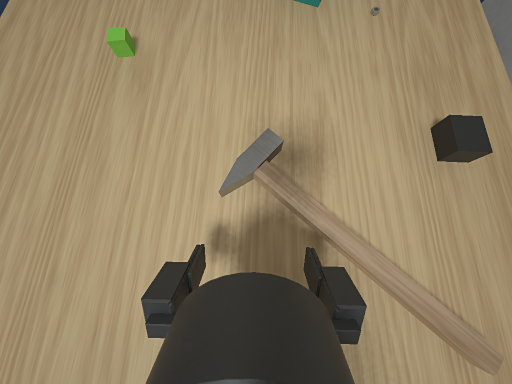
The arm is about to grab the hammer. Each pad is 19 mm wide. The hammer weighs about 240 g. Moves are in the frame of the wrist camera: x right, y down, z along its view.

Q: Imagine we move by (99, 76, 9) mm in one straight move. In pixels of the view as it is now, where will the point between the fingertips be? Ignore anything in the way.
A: (388, 355)

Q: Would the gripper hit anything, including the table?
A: No.

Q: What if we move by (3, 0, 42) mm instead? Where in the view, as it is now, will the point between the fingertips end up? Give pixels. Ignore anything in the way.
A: (258, 242)

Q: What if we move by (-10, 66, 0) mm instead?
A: (240, 351)

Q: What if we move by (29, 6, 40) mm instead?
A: (288, 249)
